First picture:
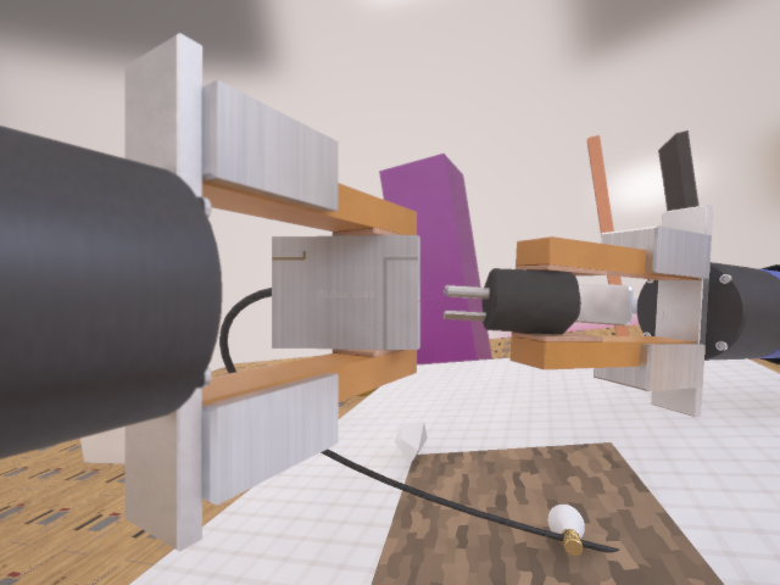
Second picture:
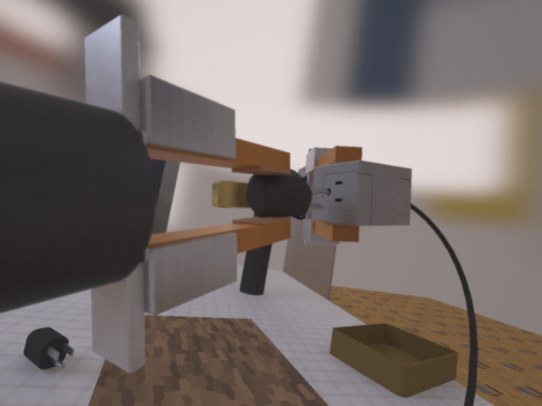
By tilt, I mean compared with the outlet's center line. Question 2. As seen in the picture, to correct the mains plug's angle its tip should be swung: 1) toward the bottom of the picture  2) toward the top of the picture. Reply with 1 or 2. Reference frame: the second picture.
1
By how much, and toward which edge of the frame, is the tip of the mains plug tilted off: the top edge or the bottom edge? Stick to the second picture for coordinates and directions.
3° toward the top edge
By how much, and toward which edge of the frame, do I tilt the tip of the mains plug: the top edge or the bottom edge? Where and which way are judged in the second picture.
3° toward the bottom edge
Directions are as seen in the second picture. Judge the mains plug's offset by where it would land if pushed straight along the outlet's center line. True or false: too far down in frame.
True
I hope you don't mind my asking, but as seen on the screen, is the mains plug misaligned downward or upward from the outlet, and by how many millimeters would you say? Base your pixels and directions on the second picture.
Downward, 3.6 mm
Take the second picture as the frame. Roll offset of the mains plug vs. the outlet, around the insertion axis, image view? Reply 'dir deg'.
cw 27
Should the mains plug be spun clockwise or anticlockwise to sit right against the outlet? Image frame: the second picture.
anticlockwise
